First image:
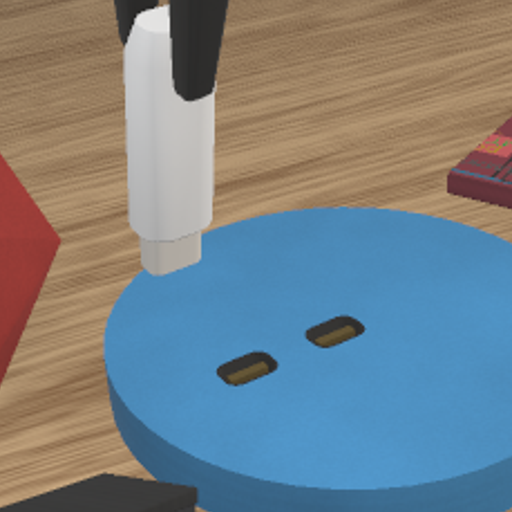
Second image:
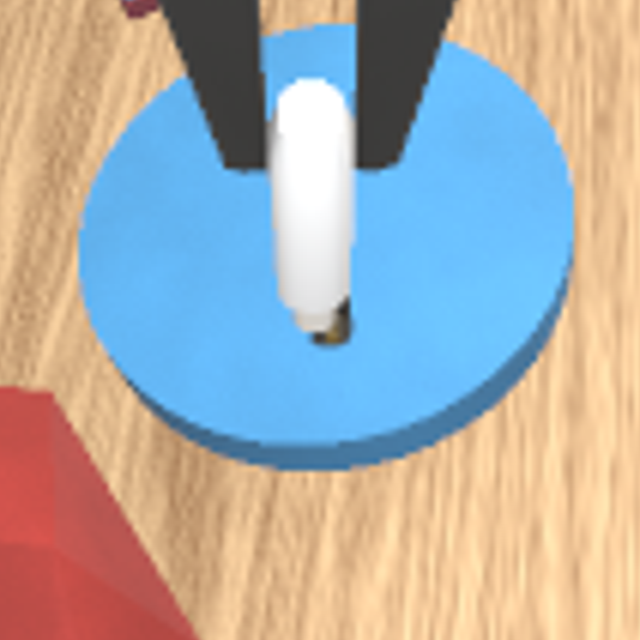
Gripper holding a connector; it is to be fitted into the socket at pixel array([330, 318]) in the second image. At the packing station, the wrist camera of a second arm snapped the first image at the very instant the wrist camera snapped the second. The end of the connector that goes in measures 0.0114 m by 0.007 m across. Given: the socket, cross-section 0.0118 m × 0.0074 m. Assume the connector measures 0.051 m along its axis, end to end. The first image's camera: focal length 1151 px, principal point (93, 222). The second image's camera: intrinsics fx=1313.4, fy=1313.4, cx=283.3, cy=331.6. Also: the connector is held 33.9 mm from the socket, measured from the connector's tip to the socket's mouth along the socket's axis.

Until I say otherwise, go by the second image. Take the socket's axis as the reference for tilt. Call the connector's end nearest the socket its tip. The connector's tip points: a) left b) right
a
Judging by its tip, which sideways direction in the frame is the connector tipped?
Left
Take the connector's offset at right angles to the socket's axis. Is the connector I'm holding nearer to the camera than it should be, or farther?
It's nearer than it should be.
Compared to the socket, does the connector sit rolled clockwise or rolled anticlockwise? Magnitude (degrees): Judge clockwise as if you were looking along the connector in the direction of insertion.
0°
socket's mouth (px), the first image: (247, 368)
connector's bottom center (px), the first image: (170, 259)
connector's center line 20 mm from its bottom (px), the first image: (170, 173)
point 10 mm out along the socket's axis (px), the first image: (244, 329)
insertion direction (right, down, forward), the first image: [0.12, 0.87, 0.49]
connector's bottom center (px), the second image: (314, 303)
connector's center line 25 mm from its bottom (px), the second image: (312, 219)
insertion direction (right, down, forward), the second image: [0.18, 0.48, 0.86]
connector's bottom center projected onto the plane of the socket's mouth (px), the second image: (341, 390)
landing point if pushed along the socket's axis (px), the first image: (185, 400)
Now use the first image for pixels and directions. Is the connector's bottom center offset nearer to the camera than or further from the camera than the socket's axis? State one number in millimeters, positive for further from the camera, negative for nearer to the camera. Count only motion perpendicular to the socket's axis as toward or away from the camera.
-9.3
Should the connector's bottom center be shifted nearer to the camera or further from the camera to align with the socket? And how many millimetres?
9.3 mm further
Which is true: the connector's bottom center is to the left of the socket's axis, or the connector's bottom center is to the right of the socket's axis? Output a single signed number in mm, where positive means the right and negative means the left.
-13.4
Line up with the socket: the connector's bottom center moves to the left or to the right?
right
